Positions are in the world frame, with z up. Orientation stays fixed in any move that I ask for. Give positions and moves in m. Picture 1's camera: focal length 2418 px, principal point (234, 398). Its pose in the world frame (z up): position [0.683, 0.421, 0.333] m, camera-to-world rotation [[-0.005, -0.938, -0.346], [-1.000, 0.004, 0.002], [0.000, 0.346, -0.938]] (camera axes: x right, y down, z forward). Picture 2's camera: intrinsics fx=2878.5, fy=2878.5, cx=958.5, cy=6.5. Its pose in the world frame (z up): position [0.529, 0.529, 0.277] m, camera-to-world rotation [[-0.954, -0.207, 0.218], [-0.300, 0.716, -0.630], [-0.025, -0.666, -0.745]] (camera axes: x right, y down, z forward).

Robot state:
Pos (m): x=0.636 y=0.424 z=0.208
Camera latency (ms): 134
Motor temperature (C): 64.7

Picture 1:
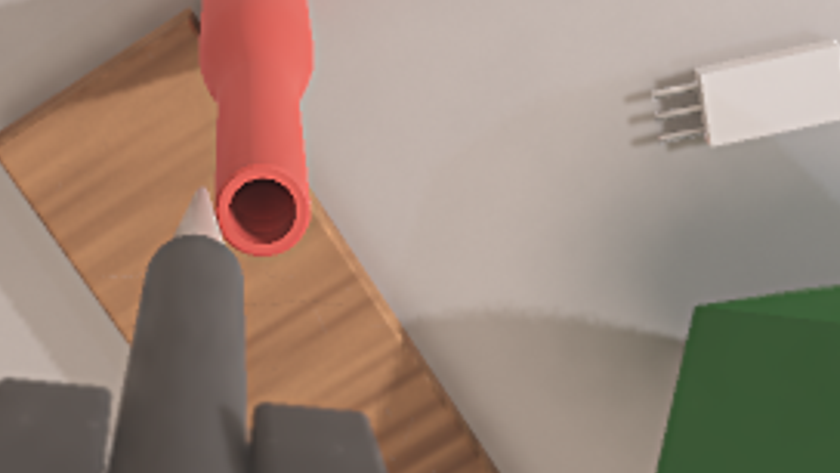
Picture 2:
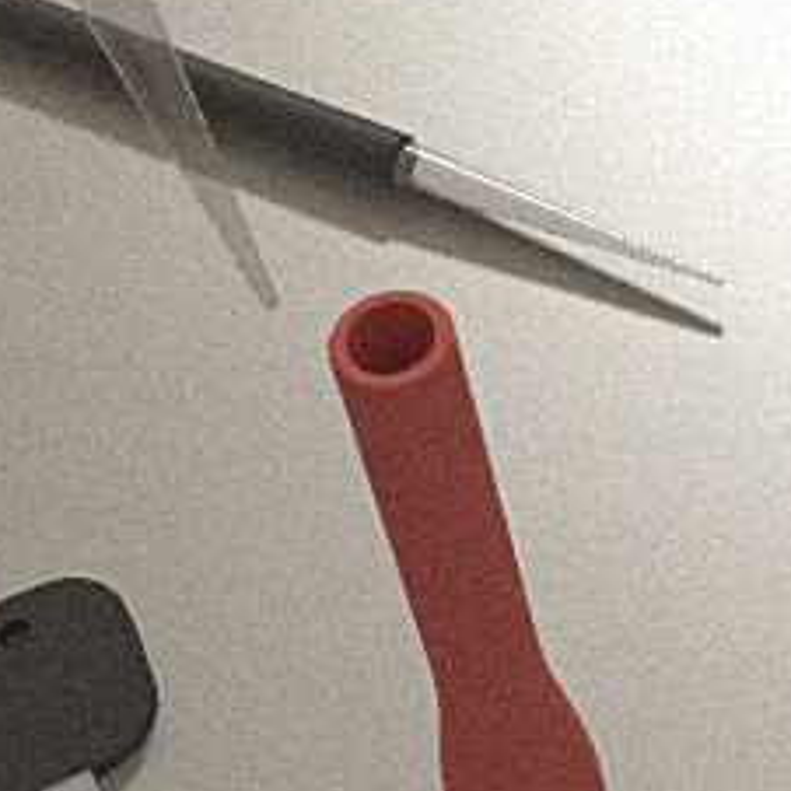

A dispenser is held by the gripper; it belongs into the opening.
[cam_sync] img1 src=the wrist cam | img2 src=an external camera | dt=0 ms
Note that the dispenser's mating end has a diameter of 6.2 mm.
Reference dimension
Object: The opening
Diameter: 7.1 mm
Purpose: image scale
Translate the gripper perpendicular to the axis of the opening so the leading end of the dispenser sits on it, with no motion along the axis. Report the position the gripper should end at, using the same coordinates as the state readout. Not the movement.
x=0.631 y=0.418 z=0.208
